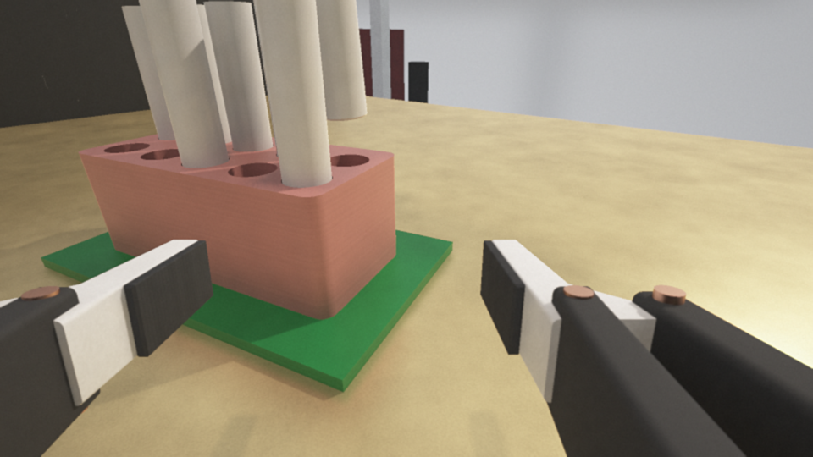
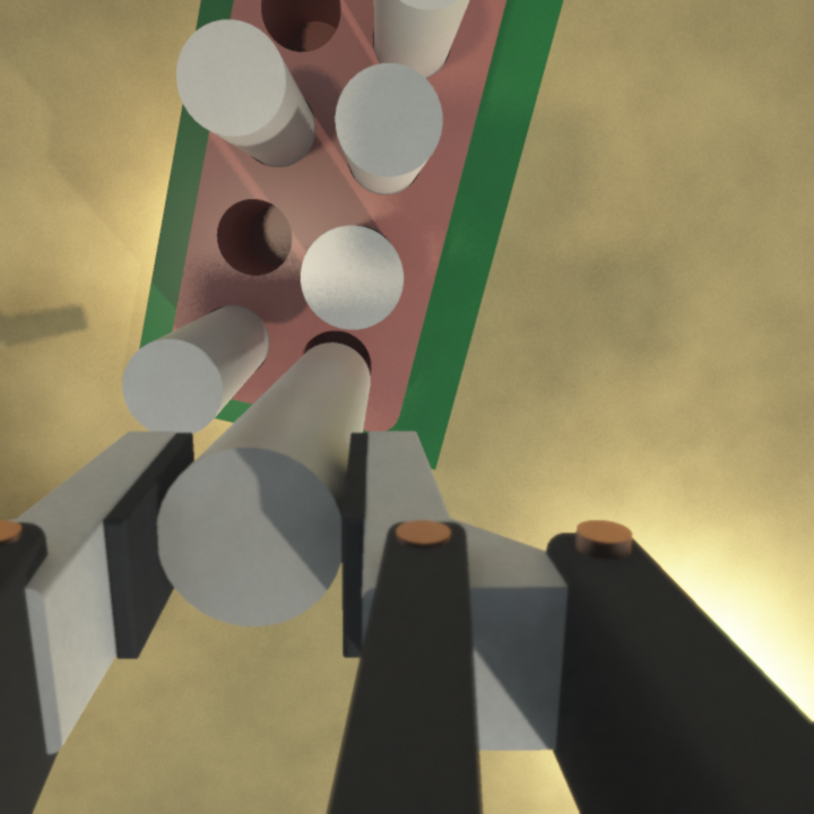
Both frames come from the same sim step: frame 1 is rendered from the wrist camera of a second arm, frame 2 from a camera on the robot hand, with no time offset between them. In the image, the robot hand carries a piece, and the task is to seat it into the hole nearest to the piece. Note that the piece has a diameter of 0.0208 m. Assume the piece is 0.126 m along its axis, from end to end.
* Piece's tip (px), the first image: [345, 116]
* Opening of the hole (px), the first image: [347, 160]
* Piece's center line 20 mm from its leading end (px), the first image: [339, 71]
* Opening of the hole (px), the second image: [335, 366]
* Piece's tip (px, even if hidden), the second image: [332, 380]
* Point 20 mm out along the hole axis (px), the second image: [331, 379]
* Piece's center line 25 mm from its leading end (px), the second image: [324, 395]
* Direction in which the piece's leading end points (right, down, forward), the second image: [0.00, -0.18, 0.98]
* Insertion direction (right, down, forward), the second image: [-0.02, -0.23, 0.97]
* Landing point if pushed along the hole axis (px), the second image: [336, 367]
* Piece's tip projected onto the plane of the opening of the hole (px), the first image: [348, 160]
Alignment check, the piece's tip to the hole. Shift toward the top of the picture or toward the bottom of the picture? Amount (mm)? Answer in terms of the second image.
0.3 mm up
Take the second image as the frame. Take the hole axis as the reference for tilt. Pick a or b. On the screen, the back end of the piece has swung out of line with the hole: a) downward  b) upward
b
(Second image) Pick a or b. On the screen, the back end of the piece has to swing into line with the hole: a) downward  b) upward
a
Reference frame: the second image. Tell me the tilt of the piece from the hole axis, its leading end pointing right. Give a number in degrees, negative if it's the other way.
1
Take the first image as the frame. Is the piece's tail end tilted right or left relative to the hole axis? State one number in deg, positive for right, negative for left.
-3
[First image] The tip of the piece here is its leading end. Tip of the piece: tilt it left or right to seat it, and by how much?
Left by 3°
